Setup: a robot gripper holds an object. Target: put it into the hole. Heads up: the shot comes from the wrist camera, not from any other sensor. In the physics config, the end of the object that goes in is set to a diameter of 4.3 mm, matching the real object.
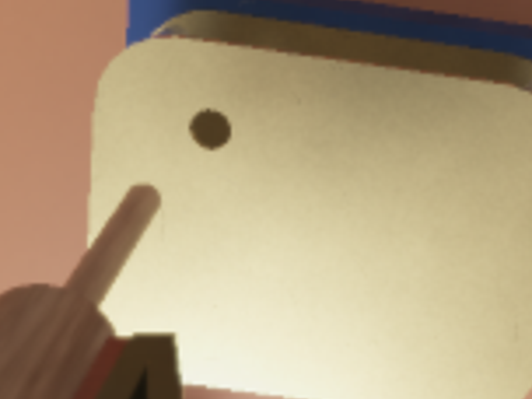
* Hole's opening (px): (210, 129)
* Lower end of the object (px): (144, 199)
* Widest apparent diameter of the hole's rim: 43 px
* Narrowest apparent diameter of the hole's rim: 39 px
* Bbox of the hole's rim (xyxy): [189, 109, 231, 149]
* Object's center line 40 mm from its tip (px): (32, 373)
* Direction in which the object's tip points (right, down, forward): [-0.01, -0.39, 0.92]
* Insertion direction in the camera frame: [0.01, -0.31, 0.95]
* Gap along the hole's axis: 25.6 mm
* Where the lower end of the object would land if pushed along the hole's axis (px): (196, 141)
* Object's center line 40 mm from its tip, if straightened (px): (16, 338)
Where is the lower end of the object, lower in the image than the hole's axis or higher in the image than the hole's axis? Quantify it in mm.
Lower, 1.7 mm
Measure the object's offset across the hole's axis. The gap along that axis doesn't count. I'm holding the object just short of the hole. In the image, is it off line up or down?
down
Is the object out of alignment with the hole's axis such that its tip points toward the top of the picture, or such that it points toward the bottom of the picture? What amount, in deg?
Up, 5°
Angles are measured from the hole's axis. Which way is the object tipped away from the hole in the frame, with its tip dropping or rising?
rising
